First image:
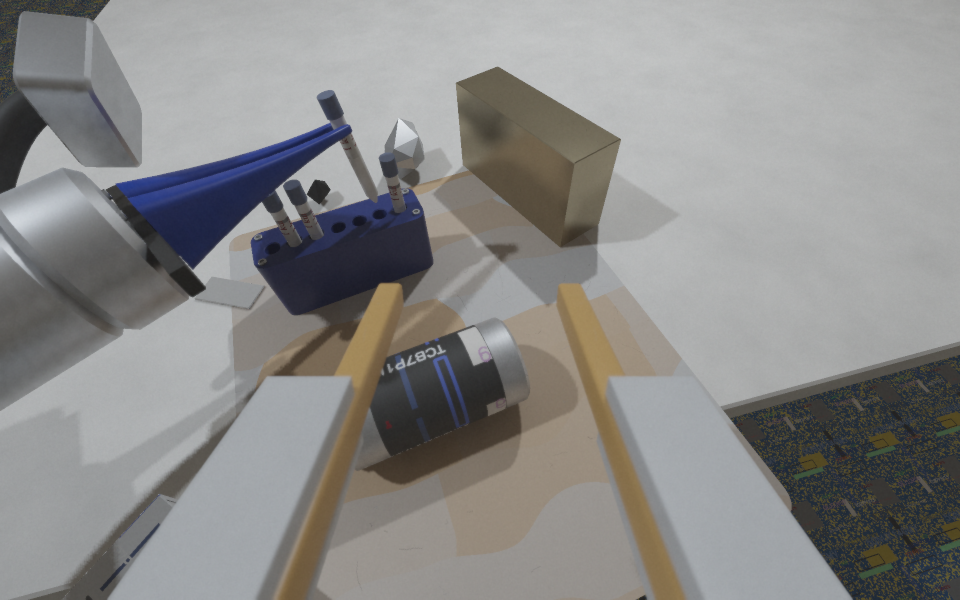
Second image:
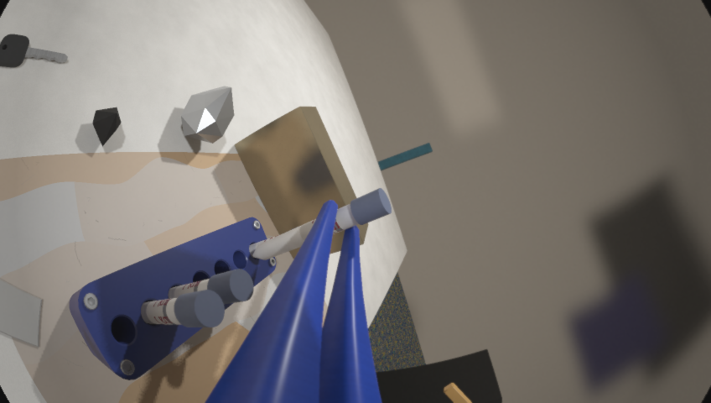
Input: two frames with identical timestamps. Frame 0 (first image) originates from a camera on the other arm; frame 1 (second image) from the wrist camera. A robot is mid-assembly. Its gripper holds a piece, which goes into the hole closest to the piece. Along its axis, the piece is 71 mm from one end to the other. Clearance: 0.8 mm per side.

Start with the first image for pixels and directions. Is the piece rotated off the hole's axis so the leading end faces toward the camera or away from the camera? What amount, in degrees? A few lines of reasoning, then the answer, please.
If it were straight, the piece would be seen about 52° from end-on
It's seen about 56° from end-on
Its tail end leans 56 - 52 = 4° away from the camera, so its leading end points toward the camera
Answer: Toward, 4°
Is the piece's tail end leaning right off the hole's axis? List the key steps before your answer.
Leading end at (376,202)
50 mm back along its center line: (343,132)
If it were straight, that would be at (354,132)
The difference has a component of 10.6 px left
At about 1.81 px/mm, that's 10.6 / 1.81 = 5.9 mm
Its tail end leans asin(5.9 / 50) = 7° that way, so its leading end points right
Answer: No
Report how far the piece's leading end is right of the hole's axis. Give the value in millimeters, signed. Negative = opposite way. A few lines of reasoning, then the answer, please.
Leading end at (376,202), hole at (379,213)
Gap along the axis ≈ 10.3 mm
Pushed straight in, it lands at (379,213)
Its miss has a component of 0.2 px right
Scale that way ≈ 1.5 px/mm
Offset = 0.2 / 1.5 = 0.1 mm
Answer: 0.1
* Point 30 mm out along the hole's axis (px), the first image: (368,177)
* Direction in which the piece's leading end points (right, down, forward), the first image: [0.17, 0.60, 0.78]
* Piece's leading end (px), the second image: (254,255)
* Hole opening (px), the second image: (240,259)
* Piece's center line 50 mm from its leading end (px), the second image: (335,221)
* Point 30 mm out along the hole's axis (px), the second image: (284,246)
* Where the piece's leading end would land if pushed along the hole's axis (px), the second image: (240,259)
